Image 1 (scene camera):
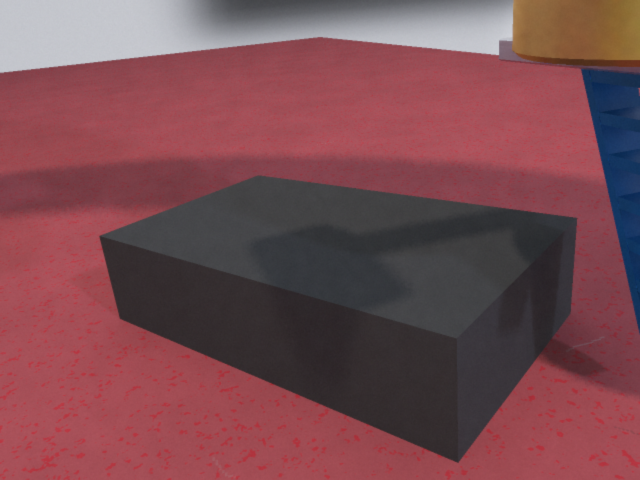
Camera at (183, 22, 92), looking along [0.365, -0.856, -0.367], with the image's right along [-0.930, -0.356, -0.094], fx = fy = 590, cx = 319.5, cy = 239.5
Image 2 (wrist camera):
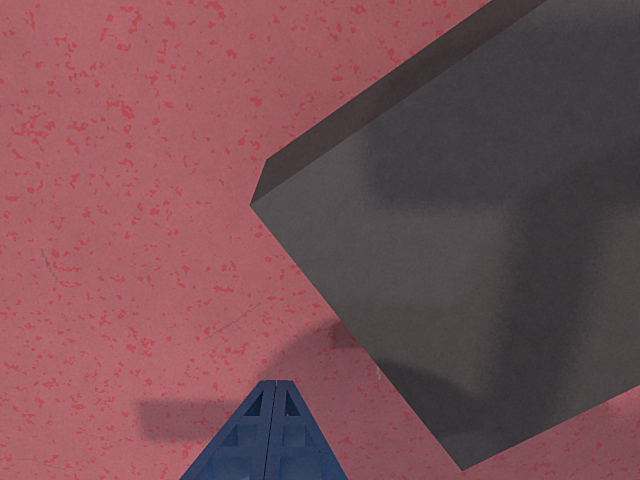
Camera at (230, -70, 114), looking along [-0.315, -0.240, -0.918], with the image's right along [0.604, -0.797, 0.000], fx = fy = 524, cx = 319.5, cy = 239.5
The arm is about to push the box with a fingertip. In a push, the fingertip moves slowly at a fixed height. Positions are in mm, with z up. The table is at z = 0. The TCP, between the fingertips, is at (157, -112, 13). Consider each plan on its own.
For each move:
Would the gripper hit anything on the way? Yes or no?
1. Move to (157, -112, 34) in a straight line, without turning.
No
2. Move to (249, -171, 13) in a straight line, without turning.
Yes
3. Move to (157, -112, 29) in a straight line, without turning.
No
